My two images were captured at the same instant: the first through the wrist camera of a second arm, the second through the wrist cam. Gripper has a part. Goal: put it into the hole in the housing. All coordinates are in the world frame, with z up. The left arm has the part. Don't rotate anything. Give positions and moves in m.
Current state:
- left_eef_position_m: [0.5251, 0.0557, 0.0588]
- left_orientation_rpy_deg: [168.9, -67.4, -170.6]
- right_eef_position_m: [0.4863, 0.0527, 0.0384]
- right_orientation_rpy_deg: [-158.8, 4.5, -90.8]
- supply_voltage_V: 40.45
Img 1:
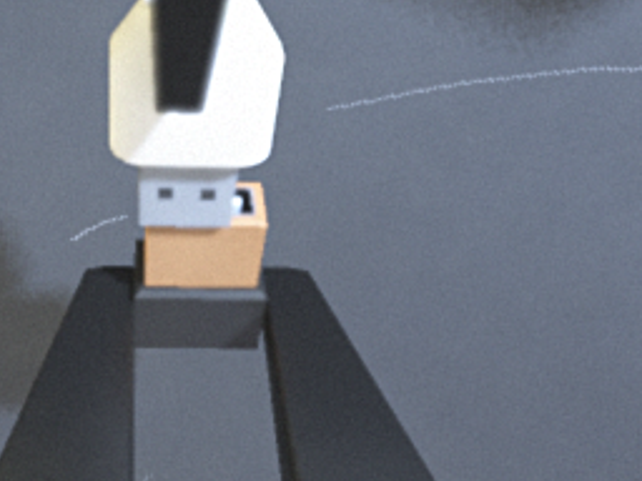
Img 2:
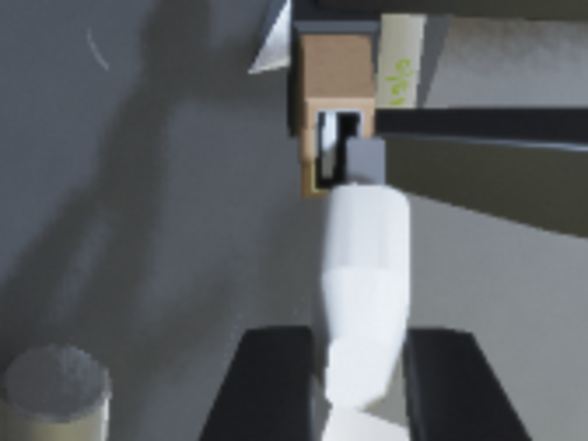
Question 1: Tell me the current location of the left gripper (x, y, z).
[0.5251, 0.0557, 0.0588]

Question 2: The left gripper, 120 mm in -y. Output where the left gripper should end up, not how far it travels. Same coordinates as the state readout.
[0.5251, -0.0643, 0.0588]
